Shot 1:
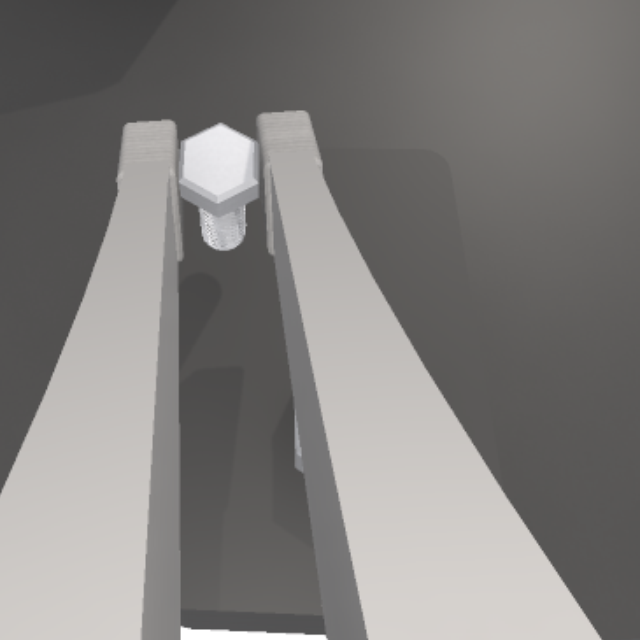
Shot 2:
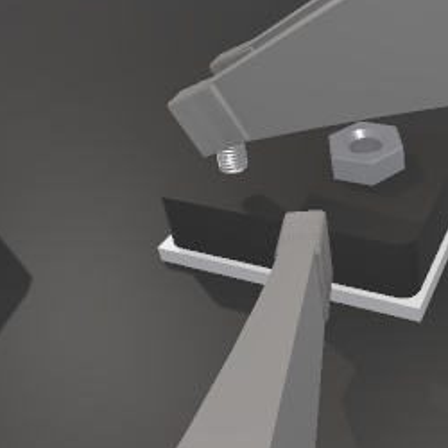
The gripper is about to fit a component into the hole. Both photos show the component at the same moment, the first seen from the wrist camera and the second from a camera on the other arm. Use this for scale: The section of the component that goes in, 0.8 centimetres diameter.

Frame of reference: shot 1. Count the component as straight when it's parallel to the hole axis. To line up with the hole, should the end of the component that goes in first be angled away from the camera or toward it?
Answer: toward
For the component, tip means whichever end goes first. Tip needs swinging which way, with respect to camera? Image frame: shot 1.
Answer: Toward the camera.
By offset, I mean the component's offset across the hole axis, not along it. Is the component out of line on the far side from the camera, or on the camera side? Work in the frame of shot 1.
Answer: On the far side from the camera, 29 mm.
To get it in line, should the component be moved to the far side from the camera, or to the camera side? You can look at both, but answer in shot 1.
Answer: To the camera side, 29 mm.
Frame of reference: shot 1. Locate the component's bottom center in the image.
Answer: (223, 230)
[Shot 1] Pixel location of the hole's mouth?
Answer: (363, 413)
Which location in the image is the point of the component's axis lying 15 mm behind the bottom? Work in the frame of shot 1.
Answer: (221, 191)
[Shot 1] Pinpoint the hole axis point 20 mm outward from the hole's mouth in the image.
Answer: (375, 365)
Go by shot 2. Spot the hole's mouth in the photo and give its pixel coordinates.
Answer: (364, 140)
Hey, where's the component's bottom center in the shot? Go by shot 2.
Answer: (233, 166)
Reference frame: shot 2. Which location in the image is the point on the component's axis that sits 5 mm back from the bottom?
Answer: (231, 151)
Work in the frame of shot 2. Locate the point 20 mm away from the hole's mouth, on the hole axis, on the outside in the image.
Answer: (359, 79)
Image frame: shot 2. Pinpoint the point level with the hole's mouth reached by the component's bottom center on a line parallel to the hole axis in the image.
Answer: (233, 167)
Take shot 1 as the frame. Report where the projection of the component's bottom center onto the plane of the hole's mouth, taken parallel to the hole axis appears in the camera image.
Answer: (224, 231)
